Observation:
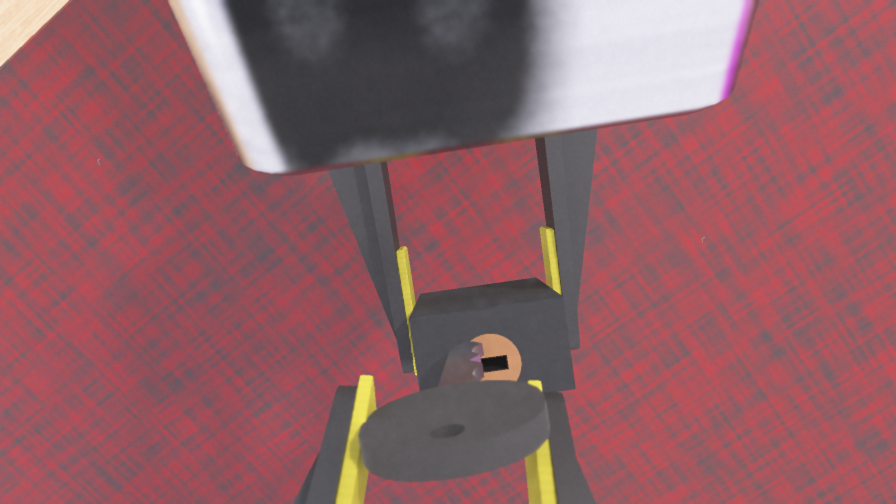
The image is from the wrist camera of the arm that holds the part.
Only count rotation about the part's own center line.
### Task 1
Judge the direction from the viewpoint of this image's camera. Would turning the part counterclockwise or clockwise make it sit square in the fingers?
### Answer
Clockwise

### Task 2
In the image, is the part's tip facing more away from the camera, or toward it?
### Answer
Away

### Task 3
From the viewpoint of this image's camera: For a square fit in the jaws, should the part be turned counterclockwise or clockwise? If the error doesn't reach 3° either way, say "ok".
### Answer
Clockwise

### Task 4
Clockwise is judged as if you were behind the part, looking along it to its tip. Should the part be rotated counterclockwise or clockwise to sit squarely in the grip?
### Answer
Clockwise
